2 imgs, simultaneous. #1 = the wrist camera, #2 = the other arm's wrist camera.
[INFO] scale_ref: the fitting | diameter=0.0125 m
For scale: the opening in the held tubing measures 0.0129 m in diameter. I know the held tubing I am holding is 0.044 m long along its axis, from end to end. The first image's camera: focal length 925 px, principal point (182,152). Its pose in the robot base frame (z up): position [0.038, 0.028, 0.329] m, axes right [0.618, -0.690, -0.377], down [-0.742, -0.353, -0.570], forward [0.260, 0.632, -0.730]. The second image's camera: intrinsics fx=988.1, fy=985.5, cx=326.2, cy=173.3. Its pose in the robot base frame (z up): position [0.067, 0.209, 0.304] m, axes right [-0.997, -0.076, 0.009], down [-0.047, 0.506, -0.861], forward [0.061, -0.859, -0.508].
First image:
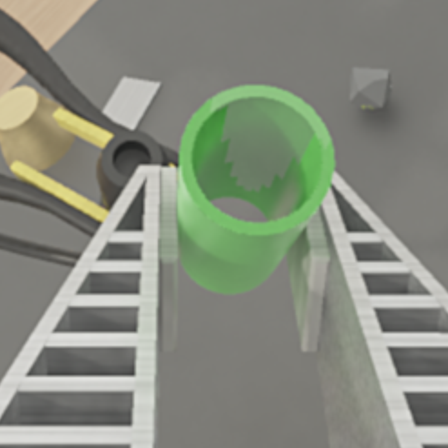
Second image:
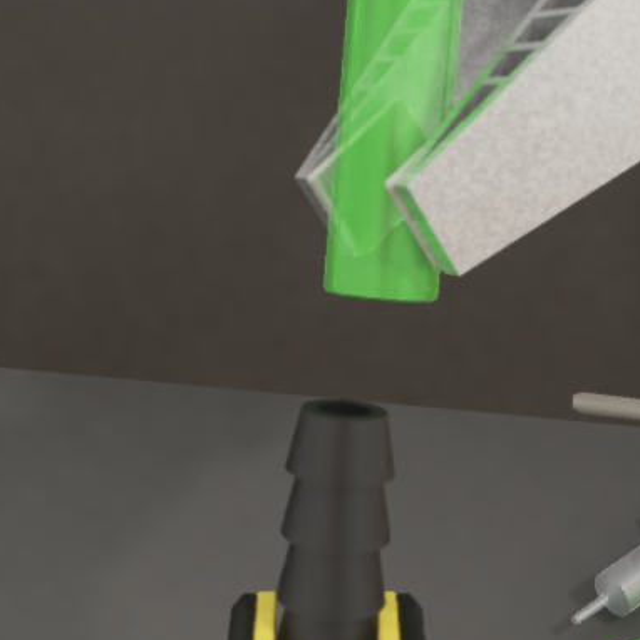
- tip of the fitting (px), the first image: (131,158)
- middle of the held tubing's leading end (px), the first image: (228,241)
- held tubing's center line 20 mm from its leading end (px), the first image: (239,211)
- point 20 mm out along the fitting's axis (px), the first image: (126,117)
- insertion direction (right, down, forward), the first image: [-0.01, 0.29, 0.96]
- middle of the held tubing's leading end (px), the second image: (380,294)
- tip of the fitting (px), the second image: (344,409)
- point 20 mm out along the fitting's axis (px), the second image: (357,232)
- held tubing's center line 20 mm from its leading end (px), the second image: (392,145)
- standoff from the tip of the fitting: 11 mm
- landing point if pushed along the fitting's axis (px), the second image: (374,374)
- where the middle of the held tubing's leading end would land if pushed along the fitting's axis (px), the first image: (224,254)
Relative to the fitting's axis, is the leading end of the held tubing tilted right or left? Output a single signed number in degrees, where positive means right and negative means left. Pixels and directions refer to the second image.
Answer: -0.6
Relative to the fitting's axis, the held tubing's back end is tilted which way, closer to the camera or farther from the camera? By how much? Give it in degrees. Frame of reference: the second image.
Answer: 0.5 degrees farther
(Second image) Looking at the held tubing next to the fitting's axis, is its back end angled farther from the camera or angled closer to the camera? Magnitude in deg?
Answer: 0.5 degrees farther
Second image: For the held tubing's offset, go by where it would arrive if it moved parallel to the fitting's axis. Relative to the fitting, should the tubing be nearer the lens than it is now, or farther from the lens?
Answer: Nearer
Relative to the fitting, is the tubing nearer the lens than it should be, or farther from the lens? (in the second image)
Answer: Farther
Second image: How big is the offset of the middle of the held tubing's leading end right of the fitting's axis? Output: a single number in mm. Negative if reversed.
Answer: 3
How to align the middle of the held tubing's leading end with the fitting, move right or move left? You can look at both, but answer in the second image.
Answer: left
